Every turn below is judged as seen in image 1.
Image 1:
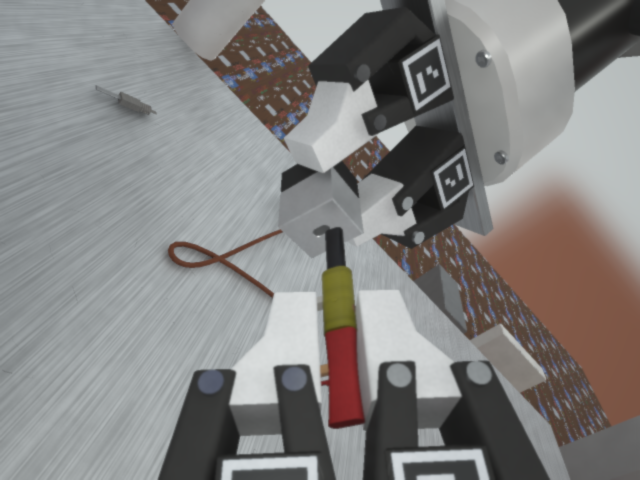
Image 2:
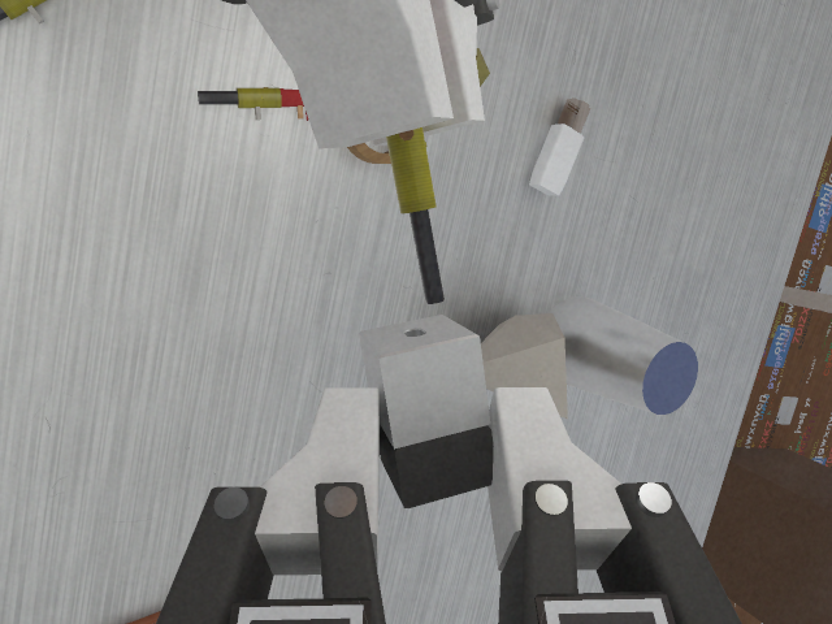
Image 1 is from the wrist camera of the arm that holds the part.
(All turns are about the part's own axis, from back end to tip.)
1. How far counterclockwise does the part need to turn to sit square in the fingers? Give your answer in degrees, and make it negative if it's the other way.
-26
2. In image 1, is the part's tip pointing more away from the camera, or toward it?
away
